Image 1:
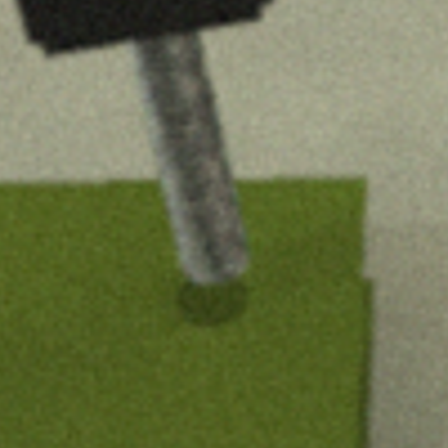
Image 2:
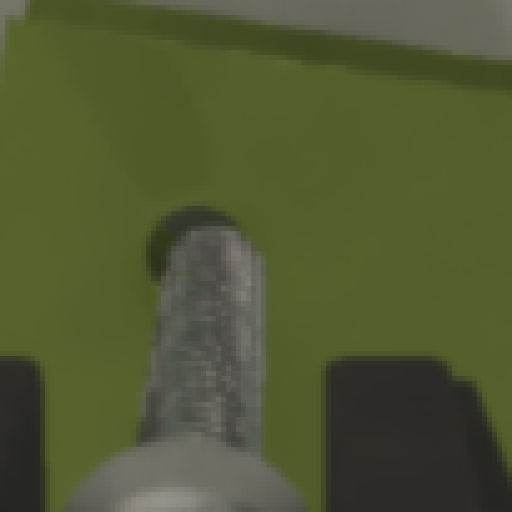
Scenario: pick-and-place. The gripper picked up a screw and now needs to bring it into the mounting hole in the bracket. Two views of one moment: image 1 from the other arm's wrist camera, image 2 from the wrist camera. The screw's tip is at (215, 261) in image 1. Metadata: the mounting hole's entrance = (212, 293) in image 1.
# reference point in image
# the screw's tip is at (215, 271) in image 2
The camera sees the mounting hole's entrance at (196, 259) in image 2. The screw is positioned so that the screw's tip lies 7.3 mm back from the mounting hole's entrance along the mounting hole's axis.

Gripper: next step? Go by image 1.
Tilt the screw's tail end 3 degrees right, pivoting on its tip. Shift the screw 1.0 mm left and 1.6 mm farther from the camera. Then push it straight in.
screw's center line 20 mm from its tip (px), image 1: (187, 138)
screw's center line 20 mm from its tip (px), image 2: (206, 367)
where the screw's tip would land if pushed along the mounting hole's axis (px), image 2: (216, 247)
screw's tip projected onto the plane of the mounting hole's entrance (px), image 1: (222, 302)
